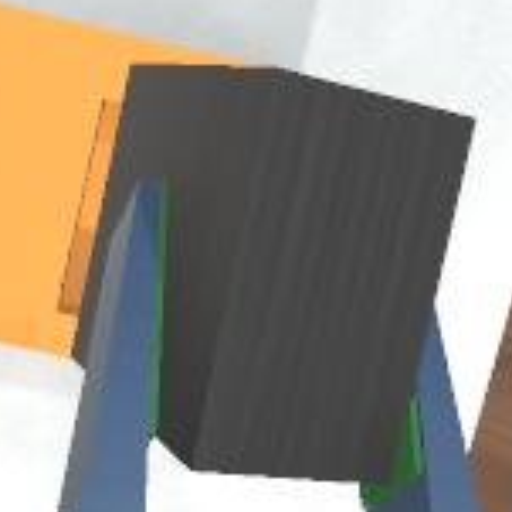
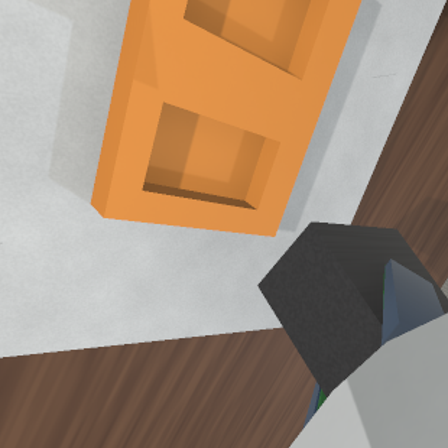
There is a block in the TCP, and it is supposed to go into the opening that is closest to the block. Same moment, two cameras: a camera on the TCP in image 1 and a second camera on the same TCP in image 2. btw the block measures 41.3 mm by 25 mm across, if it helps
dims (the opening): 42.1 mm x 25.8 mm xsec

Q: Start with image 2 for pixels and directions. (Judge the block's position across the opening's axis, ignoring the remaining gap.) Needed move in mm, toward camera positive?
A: 10 mm

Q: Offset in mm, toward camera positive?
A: -10 mm

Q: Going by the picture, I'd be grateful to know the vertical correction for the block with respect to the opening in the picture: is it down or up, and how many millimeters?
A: Up, 2 mm

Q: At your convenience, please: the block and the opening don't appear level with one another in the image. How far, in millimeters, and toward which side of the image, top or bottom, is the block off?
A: Toward the bottom, 2 mm

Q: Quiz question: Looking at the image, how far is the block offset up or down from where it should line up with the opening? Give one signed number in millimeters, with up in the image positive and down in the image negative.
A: -2 mm

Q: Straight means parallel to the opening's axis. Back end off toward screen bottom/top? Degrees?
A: Toward screen bottom, 18.6°

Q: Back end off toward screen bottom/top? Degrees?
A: Toward screen bottom, 18.6°

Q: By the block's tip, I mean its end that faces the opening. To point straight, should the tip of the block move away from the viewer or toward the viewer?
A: away
